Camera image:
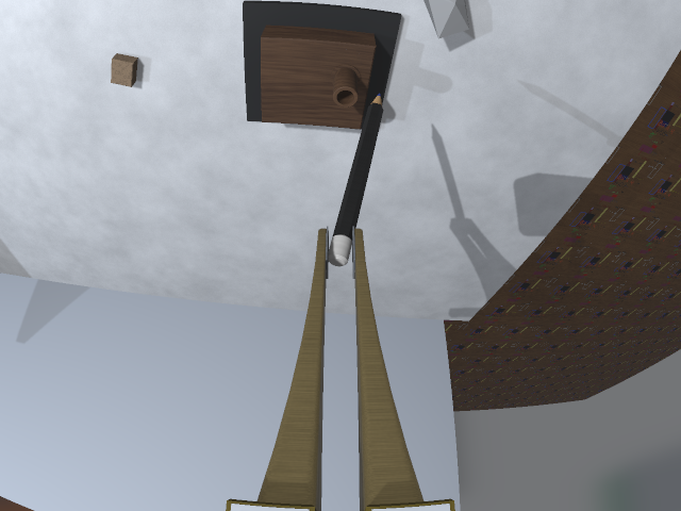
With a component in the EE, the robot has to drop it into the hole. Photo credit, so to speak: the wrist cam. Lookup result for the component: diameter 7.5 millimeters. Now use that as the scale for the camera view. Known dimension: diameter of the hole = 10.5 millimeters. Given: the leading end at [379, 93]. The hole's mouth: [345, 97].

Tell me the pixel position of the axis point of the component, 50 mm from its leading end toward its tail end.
[362, 161]
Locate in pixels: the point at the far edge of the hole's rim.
[346, 104]
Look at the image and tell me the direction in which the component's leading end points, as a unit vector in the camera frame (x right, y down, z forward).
[0.21, -0.84, 0.49]
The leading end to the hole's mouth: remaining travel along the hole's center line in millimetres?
27.2 mm
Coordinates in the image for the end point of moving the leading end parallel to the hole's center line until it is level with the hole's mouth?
[376, 69]
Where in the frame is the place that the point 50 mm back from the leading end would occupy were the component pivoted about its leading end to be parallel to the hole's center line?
[387, 156]
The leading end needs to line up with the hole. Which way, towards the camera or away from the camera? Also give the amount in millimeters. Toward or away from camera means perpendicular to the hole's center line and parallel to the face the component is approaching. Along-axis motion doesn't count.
away, 17.9 mm
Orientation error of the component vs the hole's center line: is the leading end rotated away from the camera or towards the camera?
towards
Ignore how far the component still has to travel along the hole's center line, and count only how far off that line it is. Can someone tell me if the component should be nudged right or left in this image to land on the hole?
It should be nudged left.
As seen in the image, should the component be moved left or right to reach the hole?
Left
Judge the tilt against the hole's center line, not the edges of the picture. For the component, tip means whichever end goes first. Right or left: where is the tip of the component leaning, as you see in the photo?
right
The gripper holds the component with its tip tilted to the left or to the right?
The tip is tilted to the right.
